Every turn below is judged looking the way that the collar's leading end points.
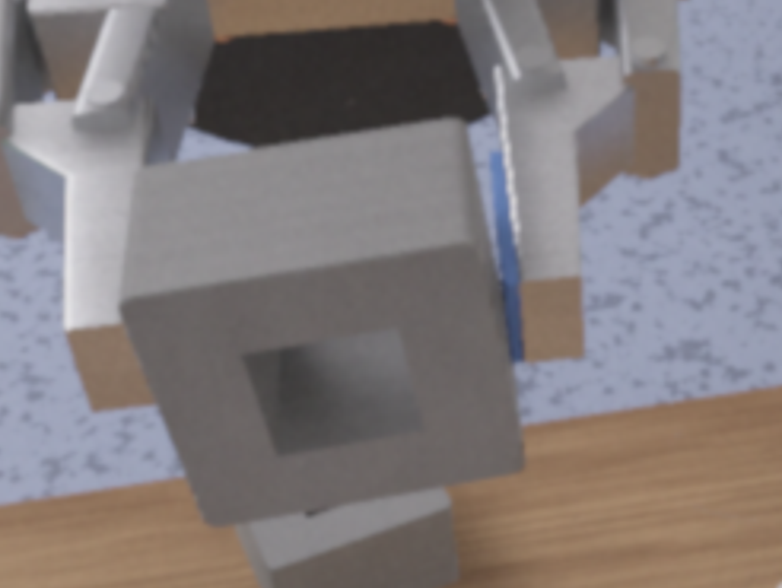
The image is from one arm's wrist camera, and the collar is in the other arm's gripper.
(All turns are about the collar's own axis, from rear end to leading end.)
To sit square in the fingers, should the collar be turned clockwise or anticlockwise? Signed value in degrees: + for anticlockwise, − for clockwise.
5
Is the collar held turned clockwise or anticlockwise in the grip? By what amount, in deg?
Clockwise, 5°
